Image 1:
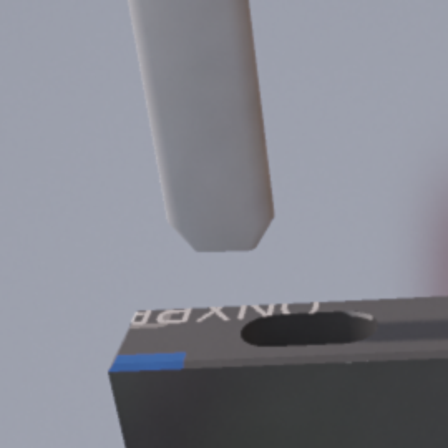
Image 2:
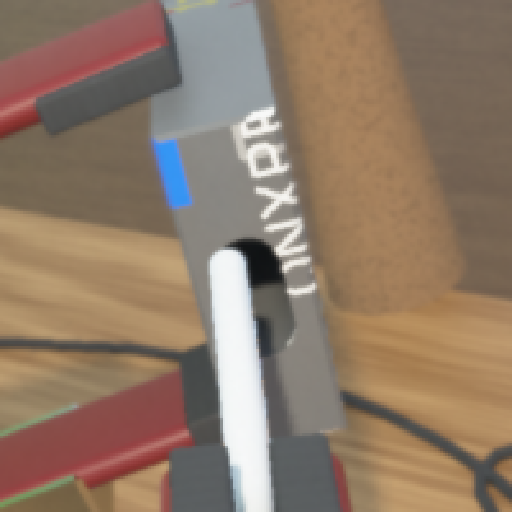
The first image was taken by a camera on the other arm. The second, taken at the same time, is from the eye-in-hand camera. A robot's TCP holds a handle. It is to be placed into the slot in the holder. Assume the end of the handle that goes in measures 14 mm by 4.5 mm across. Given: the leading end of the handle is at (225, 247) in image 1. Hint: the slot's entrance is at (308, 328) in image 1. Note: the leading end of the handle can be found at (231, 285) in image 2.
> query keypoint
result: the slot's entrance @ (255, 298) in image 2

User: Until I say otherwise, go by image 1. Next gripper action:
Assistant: Turn the handle 5 deg counterclockwise, as seen from its back end. Shift the handle 9.6 mm right. Then slide it straight in.
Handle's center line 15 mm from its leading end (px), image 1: (208, 133)
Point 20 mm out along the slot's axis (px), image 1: (293, 189)
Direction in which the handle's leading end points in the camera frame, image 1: [0.10, 0.84, 0.54]
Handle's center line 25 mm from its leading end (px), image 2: (241, 378)
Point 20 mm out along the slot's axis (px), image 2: (264, 367)
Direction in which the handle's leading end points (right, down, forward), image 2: [-0.03, -0.51, 0.86]
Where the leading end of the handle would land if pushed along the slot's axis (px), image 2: (227, 242)
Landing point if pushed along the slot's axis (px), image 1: (238, 338)

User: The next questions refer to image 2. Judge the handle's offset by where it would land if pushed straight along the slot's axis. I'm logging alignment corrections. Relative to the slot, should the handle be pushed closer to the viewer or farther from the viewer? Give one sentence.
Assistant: It should be pushed farther from the viewer.

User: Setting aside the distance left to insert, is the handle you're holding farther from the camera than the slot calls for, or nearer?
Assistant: Nearer
